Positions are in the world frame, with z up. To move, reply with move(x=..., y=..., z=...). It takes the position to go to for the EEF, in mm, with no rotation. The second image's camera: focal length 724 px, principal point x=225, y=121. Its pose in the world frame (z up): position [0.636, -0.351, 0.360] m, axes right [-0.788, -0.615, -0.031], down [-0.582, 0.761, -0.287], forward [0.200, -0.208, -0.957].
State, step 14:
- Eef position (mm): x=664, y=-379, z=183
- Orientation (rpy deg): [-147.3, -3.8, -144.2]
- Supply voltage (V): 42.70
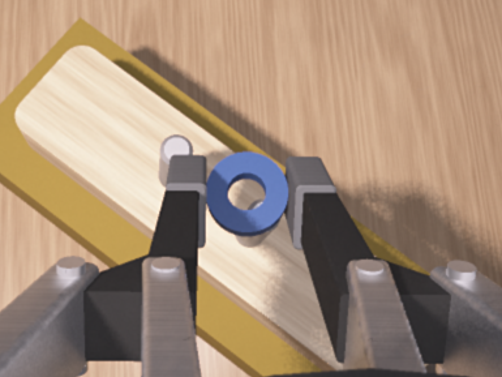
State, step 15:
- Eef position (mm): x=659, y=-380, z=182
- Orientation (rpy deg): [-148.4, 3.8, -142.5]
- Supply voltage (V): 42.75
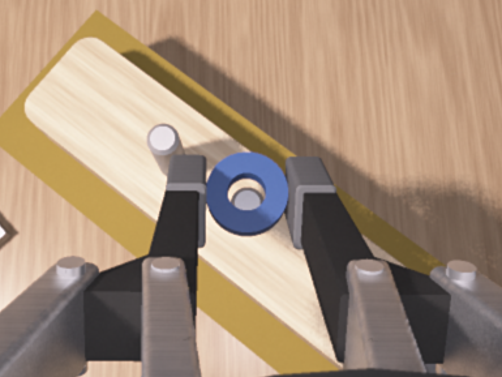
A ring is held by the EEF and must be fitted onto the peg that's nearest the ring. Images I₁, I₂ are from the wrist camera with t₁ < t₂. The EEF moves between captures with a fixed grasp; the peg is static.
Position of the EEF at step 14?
x=664, y=-379, z=183
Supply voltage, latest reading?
42.75 V
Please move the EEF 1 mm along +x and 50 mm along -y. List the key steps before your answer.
Now at x=659, y=-380, z=182
Move by x=1, y=-50, z=0
x: 659 + 1 = 660
y: -380 - 50 = -430
z: 182 + 0 = 182
Answer: move(x=660, y=-430, z=182)
